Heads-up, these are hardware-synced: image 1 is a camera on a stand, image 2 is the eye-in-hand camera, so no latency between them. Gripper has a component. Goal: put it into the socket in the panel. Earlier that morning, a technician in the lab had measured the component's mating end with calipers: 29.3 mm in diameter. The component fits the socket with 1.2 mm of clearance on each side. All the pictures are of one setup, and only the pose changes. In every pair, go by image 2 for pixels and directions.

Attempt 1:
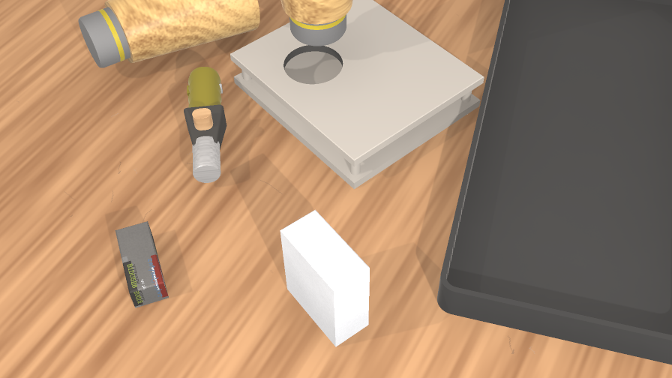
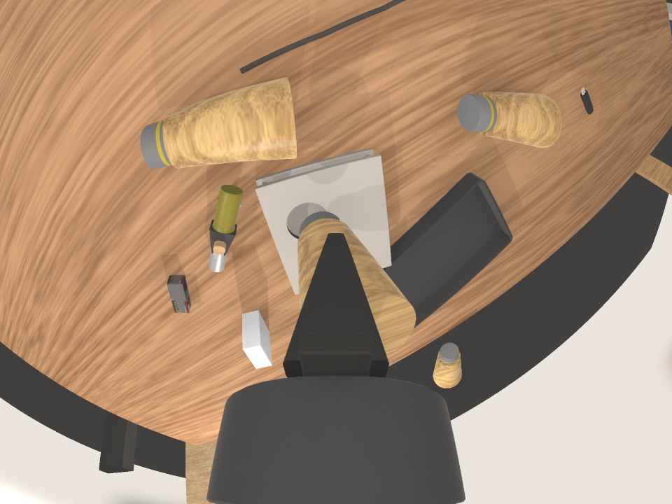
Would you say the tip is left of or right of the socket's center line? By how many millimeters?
Right, 6.6 mm
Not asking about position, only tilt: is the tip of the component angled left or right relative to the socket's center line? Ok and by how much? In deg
0 degrees
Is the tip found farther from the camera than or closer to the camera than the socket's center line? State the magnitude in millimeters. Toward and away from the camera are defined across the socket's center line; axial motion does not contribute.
Closer, 2.1 mm
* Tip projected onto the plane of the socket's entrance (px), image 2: [315, 217]

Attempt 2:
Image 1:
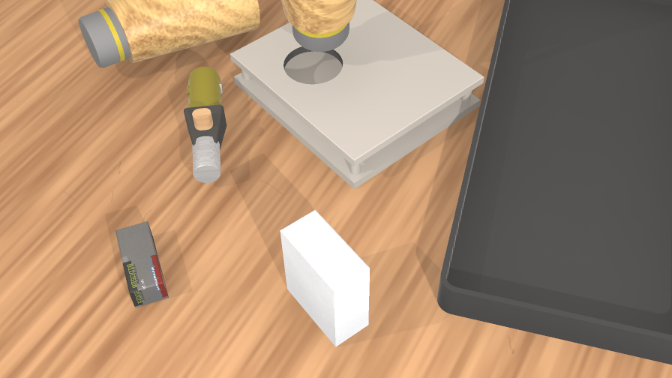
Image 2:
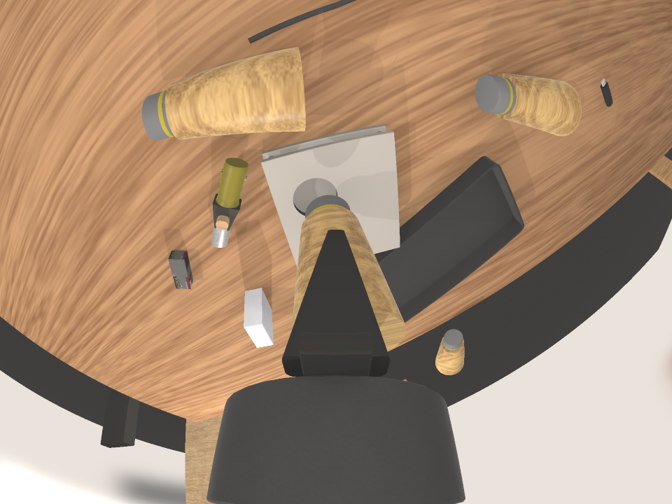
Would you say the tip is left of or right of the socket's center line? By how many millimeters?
Right, 5.2 mm
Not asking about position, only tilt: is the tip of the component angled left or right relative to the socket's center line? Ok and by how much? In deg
Right, 5 degrees
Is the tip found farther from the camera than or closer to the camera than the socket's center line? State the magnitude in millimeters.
Farther, 1.4 mm
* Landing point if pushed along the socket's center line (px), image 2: [323, 198]

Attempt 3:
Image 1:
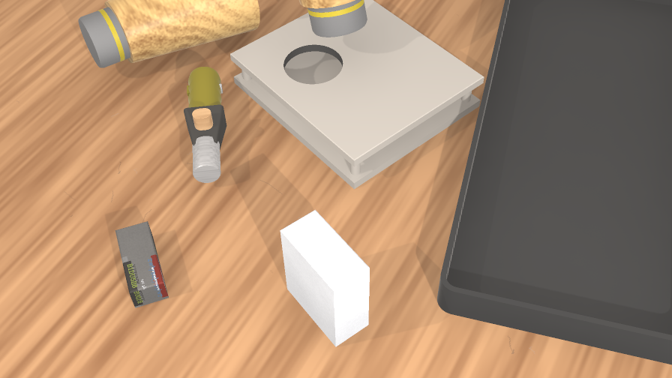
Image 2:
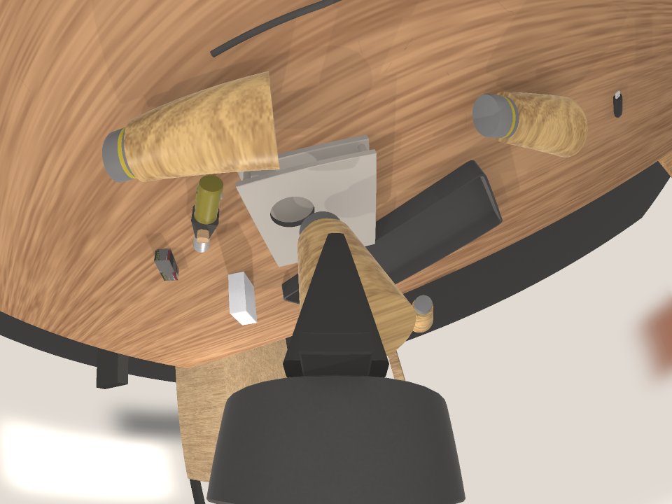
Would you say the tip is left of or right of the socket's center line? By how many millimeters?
Right, 16.7 mm
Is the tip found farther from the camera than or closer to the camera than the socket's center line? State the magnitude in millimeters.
Farther, 2.2 mm
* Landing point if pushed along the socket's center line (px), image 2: [316, 210]

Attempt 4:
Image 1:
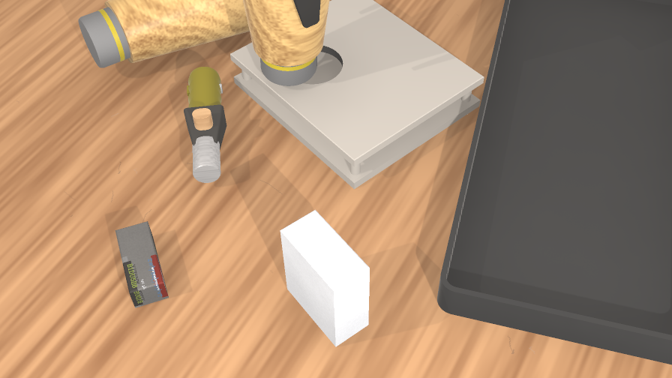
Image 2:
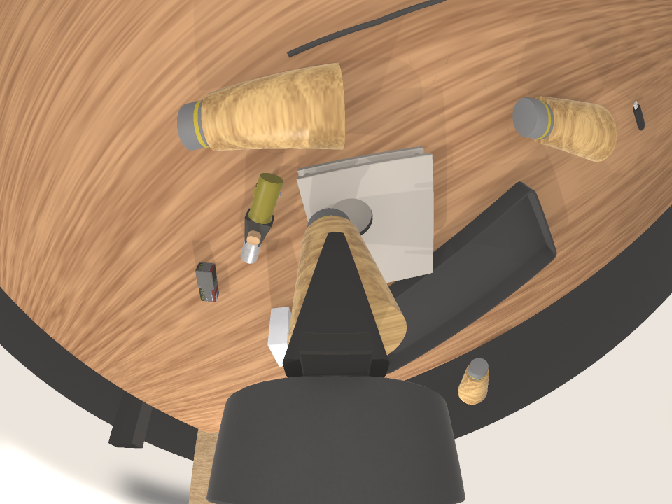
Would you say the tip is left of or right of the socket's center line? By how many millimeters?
Left, 15.1 mm
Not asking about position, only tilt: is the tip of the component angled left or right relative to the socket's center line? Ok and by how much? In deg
Left, 1 degree
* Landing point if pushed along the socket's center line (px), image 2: [328, 222]
